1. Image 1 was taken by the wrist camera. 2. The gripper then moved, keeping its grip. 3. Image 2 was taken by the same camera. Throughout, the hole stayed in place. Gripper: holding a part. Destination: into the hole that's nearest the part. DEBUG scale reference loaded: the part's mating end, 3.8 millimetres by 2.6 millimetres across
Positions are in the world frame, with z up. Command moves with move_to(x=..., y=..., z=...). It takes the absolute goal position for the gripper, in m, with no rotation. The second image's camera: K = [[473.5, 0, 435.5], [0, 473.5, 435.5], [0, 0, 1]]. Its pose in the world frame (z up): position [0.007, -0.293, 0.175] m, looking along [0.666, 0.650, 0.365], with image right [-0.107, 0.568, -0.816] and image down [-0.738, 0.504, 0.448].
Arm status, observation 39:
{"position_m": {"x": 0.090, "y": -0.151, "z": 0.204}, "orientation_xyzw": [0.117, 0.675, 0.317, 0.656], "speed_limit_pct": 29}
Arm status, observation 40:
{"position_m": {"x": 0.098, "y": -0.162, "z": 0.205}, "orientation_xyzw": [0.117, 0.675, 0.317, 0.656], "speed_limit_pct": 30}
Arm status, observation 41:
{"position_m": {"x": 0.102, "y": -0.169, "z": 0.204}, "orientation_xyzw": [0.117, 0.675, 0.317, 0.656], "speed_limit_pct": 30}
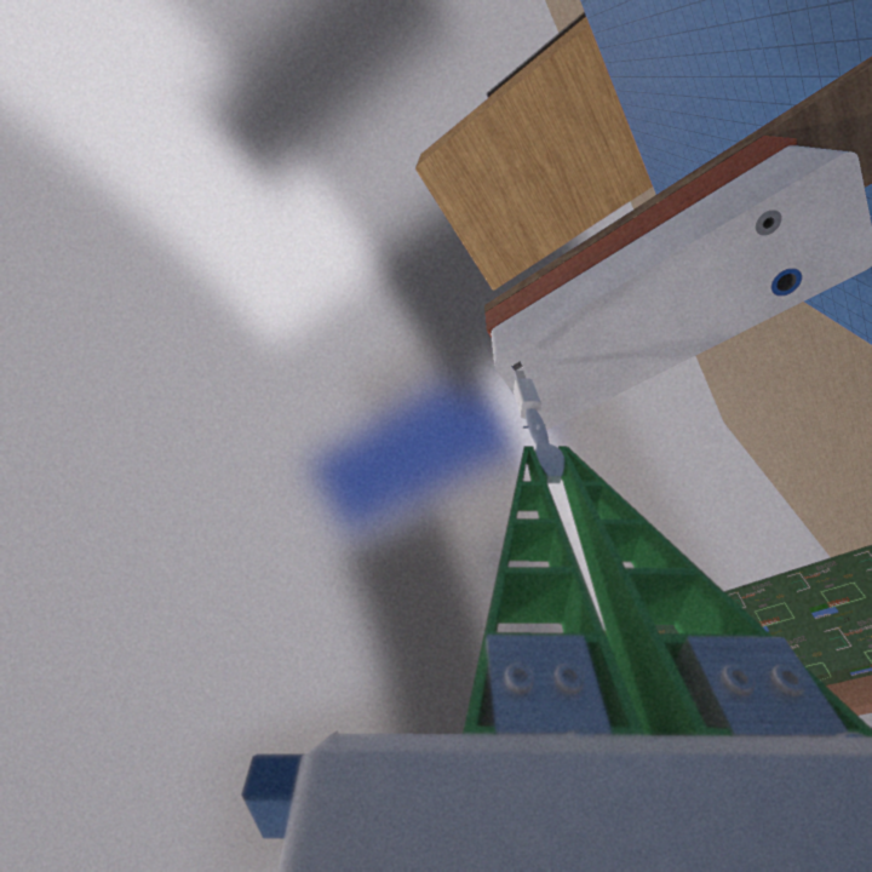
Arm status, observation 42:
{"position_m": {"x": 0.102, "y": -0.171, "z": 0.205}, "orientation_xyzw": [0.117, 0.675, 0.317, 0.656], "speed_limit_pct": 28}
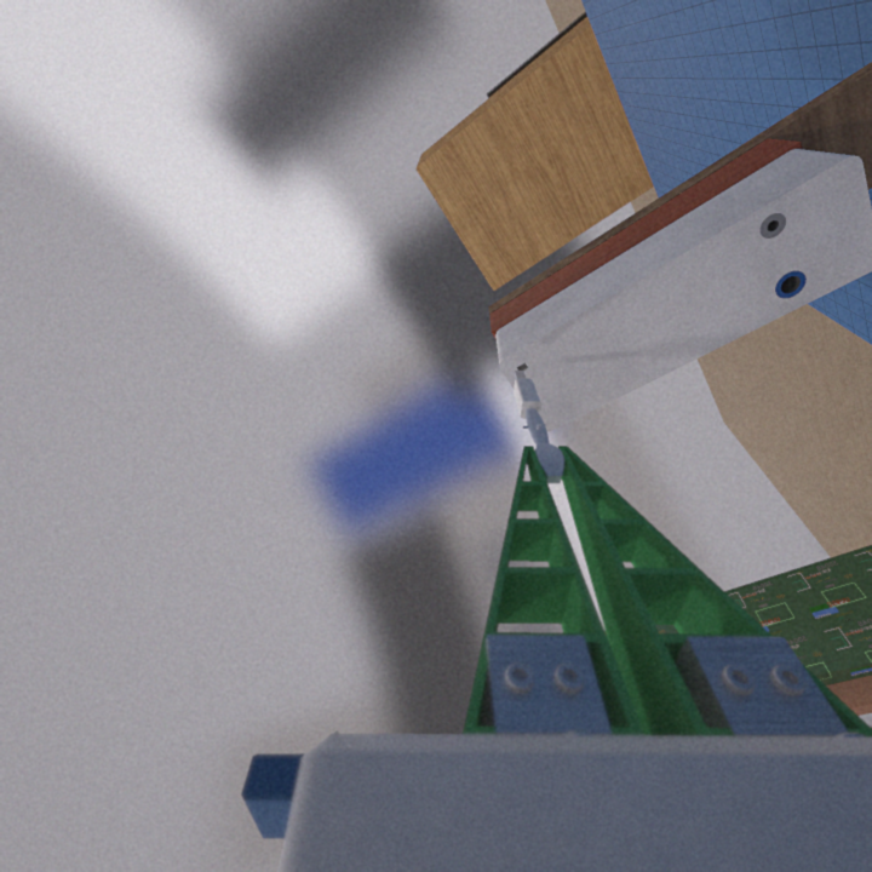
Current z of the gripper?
0.205 m
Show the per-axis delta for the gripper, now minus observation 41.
{"x": 0.000, "y": -0.002, "z": 0.001}
